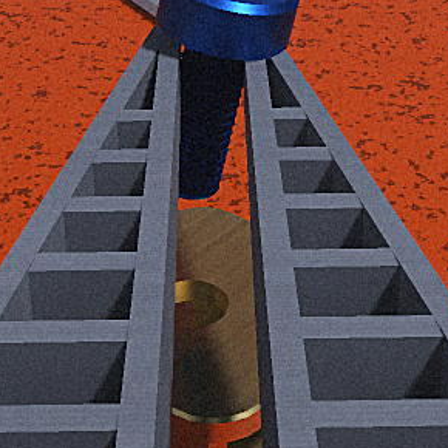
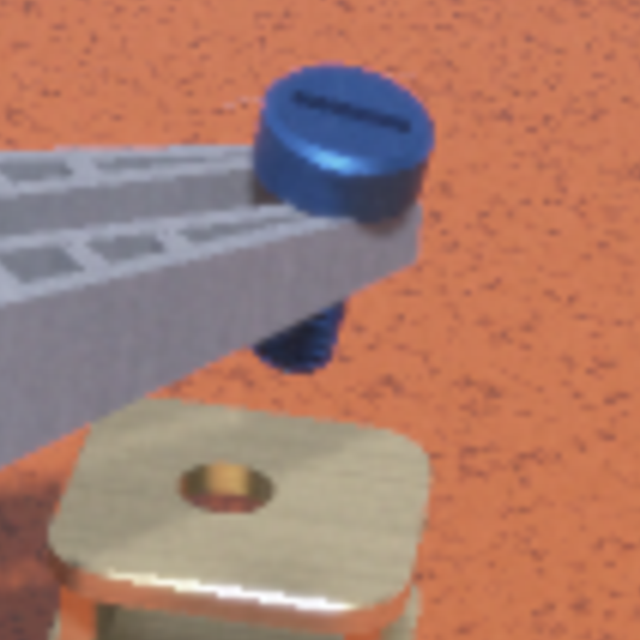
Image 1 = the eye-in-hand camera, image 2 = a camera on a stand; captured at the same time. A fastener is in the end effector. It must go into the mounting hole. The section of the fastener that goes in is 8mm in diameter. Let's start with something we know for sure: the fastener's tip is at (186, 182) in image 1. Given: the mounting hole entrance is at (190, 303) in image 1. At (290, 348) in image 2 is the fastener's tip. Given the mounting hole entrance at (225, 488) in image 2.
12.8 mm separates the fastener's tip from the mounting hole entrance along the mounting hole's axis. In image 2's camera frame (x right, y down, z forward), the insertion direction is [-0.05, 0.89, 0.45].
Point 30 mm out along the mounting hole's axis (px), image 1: (186, 77)
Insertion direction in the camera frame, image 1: [0.01, 0.92, 0.38]
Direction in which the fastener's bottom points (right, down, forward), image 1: [-0.21, 0.91, 0.37]
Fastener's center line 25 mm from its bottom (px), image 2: (347, 128)
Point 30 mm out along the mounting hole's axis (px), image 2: (248, 192)
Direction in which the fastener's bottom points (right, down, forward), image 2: [-0.17, 0.78, 0.60]
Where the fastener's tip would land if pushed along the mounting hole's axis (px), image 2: (279, 471)
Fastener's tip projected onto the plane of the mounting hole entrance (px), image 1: (188, 272)
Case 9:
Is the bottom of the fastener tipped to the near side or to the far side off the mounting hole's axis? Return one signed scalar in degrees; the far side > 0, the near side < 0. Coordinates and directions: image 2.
10
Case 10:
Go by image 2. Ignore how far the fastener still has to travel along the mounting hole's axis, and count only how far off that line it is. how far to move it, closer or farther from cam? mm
closer, 3.8 mm
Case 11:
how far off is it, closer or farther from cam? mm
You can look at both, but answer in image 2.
farther, 3.8 mm
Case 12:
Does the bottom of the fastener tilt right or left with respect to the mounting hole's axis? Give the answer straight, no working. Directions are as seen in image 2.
Left
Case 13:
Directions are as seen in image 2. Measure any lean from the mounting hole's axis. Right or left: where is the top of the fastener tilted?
right
